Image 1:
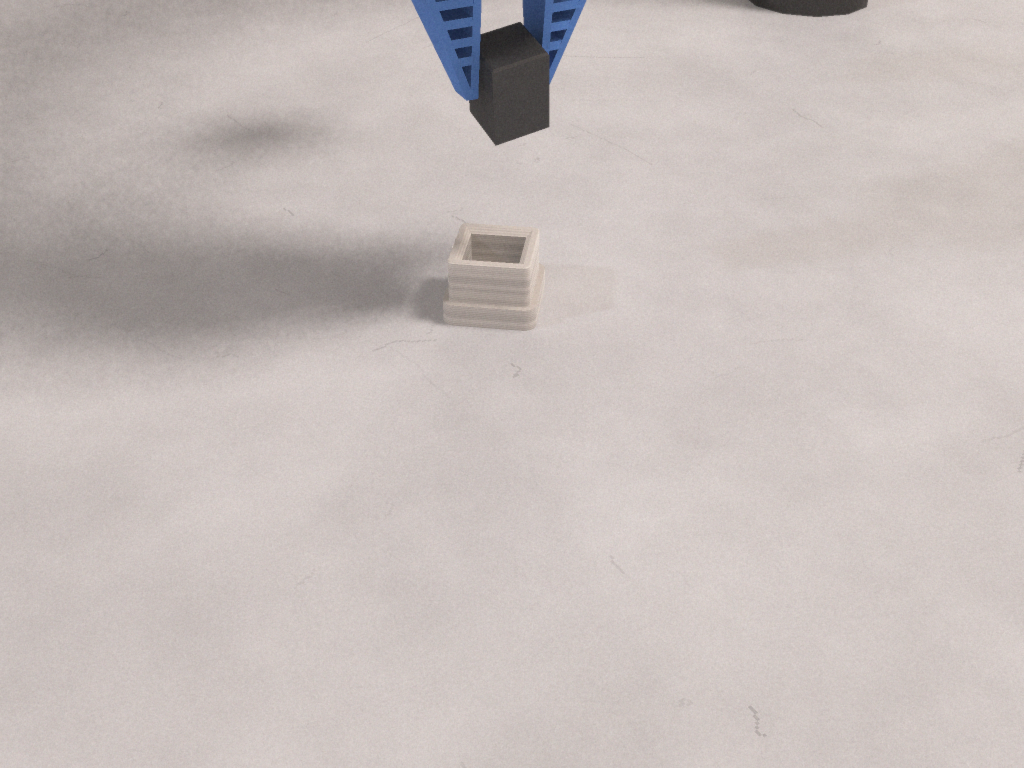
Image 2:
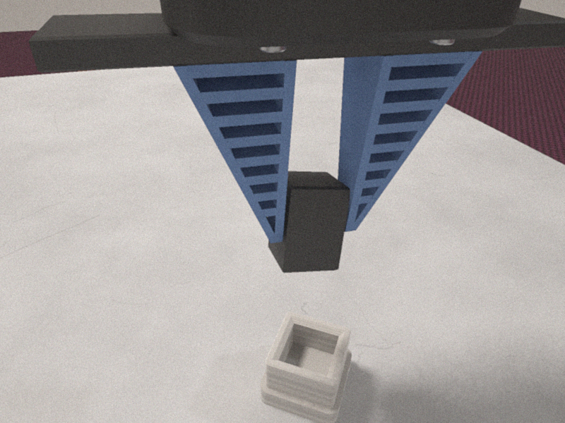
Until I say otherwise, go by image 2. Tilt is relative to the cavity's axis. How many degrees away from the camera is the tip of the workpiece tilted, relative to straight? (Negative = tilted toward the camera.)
-15°

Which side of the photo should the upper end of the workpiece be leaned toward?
The left.

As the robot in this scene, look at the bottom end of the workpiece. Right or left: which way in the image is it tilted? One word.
left

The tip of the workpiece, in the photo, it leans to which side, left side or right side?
left

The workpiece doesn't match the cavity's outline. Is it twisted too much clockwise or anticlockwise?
anticlockwise

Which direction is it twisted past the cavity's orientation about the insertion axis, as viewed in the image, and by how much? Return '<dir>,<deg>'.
counterclockwise,34

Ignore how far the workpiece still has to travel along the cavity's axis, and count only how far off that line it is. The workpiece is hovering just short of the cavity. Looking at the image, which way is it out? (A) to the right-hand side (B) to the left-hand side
B

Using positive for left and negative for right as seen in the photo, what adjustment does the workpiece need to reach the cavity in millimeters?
-5.1 mm

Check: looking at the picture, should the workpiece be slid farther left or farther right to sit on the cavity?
Farther right
